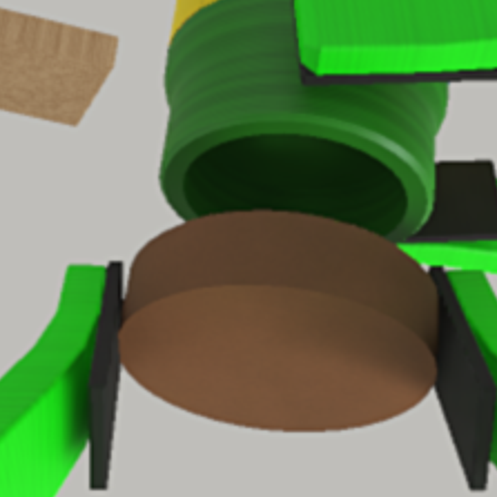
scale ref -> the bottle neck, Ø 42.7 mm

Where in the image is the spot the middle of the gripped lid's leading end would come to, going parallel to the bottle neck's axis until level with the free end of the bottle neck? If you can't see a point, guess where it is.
(289, 225)

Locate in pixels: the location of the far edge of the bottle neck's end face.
(288, 261)

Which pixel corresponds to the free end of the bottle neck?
(294, 198)

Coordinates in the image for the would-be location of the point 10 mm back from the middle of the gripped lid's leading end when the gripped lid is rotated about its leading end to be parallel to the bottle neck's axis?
(276, 353)

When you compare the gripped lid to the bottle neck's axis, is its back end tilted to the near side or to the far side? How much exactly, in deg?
2° to the near side

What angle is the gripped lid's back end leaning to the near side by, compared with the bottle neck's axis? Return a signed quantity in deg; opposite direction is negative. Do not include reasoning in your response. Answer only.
2

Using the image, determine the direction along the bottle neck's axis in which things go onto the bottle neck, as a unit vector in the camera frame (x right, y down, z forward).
[0.10, -0.84, 0.54]

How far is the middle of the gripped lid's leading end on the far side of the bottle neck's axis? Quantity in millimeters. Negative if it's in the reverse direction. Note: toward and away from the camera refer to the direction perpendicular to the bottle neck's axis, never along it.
8.4

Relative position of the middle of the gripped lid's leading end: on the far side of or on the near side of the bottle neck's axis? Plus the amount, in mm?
8.4 mm to the far side

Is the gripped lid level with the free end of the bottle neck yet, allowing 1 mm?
no

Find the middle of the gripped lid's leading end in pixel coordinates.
(282, 295)

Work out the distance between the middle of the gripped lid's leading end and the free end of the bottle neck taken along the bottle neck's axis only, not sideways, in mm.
12.6

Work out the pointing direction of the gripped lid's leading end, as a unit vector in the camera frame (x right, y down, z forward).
[0.09, -0.82, 0.57]

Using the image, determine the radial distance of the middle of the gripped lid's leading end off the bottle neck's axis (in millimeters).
8.4
